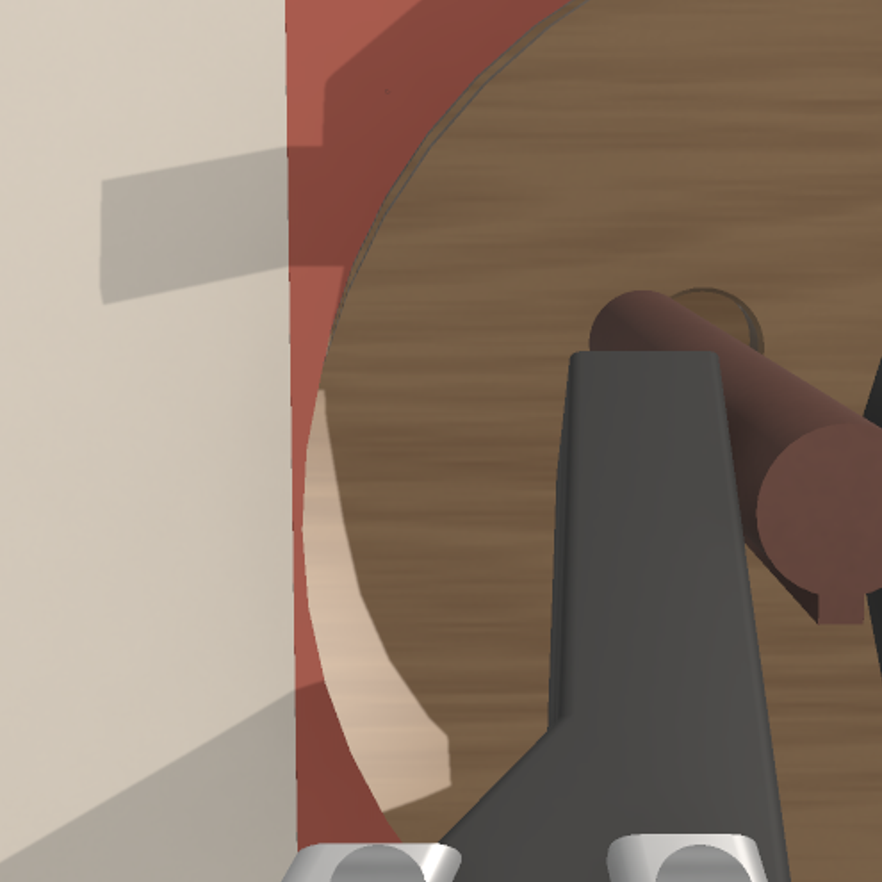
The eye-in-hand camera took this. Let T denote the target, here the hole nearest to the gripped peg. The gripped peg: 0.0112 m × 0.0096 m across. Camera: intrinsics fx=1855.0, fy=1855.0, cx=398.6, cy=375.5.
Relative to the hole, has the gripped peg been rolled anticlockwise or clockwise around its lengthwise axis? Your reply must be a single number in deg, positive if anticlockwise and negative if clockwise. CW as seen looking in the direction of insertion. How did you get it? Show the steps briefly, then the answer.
Across its tip, its midline runs from (640, 402) to (642, 281)
Matched to the hole, that would run from (640, 402) to (642, 281)
So it's rolled about 0°
So: 0
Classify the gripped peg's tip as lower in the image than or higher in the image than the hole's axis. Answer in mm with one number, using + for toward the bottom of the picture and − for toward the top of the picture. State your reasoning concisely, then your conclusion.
Tip at (641, 342), hole at (701, 349)
Gap along the axis ≈ 5.7 mm
Pushed straight in, it lands at (633, 332)
Its miss has a component of 17.6 px toward the top of the picture
Scale that way ≈ 10.44 px/mm
Offset = 17.6 / 10.44 = 1.7 mm
So: -1.7
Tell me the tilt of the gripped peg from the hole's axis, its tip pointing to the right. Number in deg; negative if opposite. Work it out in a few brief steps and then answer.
Tip at (641, 342)
50 mm back along its center line: (763, 443)
If it were straight, that would be at (740, 472)
The difference has a component of 22.1 px to the right
At about 15.42 px/mm, that's 22.1 / 15.42 = 1.4 mm
Its back end leans asin(1.4 / 50) = 2° that way, so its tip points to the left
So: -2
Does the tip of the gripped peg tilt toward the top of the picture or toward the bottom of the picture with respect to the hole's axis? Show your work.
Tip at (641, 342)
50 mm back along its center line: (763, 443)
If it were straight, that would be at (740, 472)
The difference has a component of 28.5 px toward the top of the picture
At about 15.04 px/mm, that's 28.5 / 15.04 = 1.9 mm
Its back end leans asin(1.9 / 50) = 2° that way, so its tip points toward the bottom of the picture
So: down
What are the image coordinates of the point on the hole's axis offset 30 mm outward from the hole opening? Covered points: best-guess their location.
(762, 415)
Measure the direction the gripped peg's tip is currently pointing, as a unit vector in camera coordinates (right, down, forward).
[-0.03, -0.15, 0.99]
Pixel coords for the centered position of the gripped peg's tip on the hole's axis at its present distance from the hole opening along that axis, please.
(711, 360)
